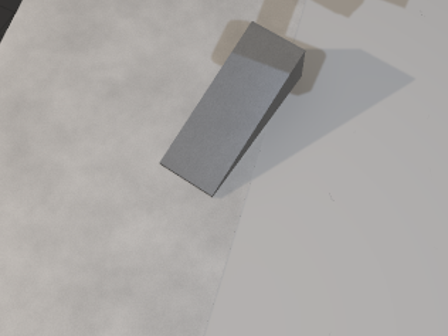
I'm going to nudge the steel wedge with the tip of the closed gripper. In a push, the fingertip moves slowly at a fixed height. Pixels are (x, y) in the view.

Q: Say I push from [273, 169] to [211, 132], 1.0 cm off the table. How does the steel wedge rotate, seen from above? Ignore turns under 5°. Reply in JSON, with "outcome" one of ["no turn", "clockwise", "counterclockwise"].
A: {"outcome": "clockwise"}
